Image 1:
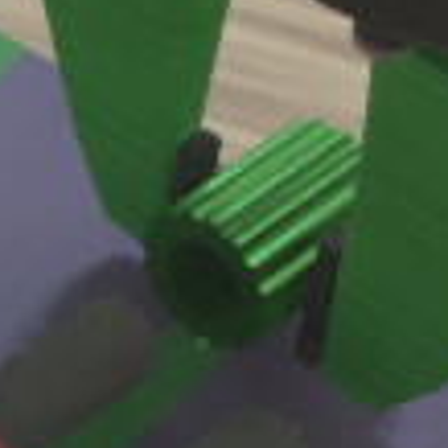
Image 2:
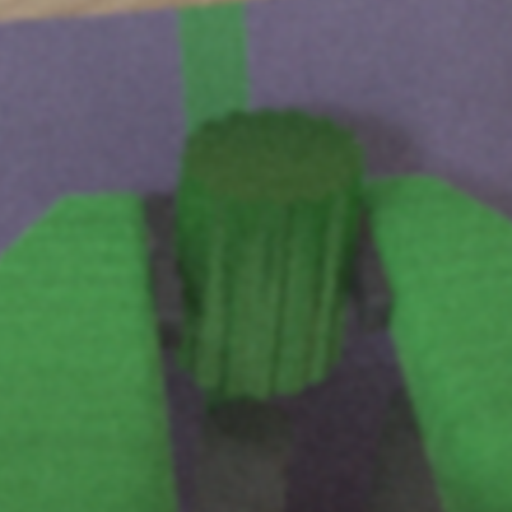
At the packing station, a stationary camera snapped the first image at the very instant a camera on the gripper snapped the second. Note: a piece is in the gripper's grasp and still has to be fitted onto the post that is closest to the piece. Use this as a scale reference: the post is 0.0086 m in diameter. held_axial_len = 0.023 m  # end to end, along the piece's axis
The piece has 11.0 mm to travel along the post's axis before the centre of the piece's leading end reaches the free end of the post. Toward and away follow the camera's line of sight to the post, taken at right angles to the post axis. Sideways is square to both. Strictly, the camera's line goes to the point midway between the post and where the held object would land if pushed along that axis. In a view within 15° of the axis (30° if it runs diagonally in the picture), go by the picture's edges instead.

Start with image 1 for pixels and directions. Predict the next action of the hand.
It's lined up and straight, so slide it straight on.
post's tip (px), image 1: (132, 330)
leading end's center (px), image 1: (202, 280)
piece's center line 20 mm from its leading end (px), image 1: (320, 196)
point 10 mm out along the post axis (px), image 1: (196, 285)
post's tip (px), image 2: (247, 420)
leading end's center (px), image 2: (256, 343)
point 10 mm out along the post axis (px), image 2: (255, 350)
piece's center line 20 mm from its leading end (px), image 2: (271, 176)
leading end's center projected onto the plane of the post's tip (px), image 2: (247, 420)
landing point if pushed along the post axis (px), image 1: (133, 329)
